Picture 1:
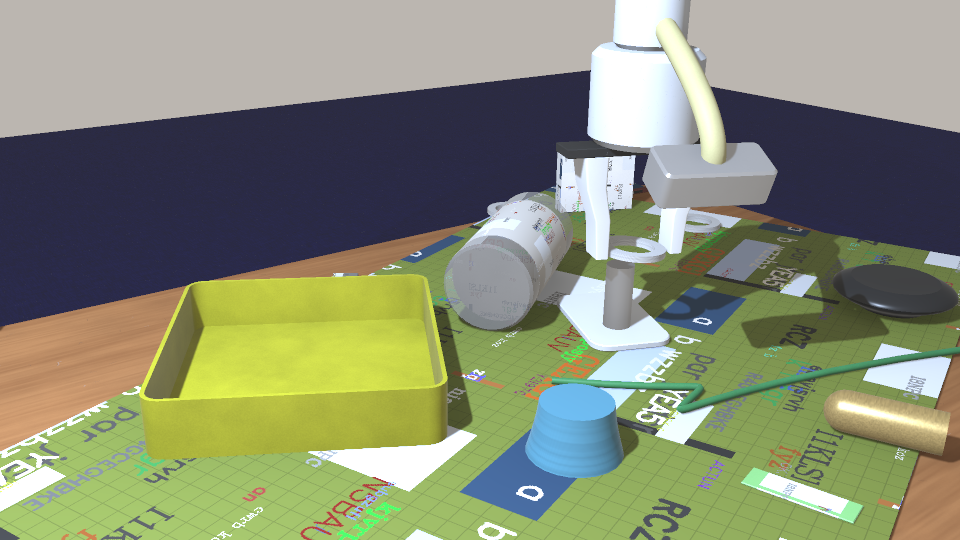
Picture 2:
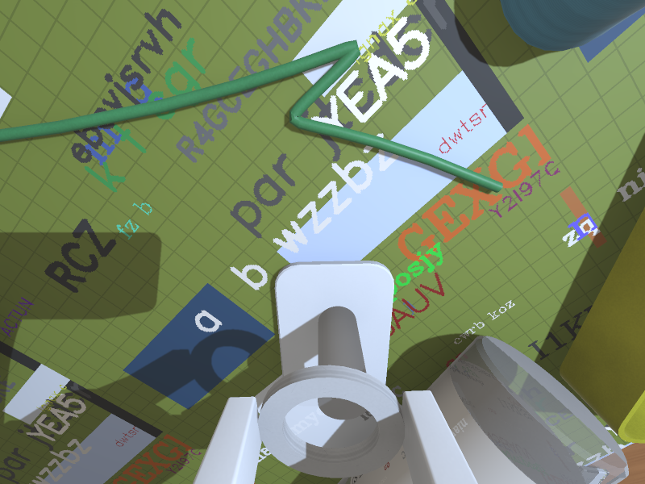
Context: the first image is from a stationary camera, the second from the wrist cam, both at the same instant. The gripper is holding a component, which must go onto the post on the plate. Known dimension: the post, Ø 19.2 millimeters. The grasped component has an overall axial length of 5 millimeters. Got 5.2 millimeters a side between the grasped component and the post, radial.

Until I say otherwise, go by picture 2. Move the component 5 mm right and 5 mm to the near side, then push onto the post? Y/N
No. That move goes the wrong way. Tilt the component's rear end 4° right, pivoting on its leading end. Shift the component 5 mm right and 5 mm to the far side. Then slide it straight on.
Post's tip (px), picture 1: (620, 264)
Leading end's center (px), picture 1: (631, 252)
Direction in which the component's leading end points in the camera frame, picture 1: [-0.08, 0.94, 0.33]
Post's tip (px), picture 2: (344, 401)
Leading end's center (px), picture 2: (330, 417)
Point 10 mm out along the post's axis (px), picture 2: (347, 428)
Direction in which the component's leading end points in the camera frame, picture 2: [0.06, -0.38, 0.92]
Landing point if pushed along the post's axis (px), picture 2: (329, 391)
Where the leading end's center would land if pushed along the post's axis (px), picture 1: (630, 266)
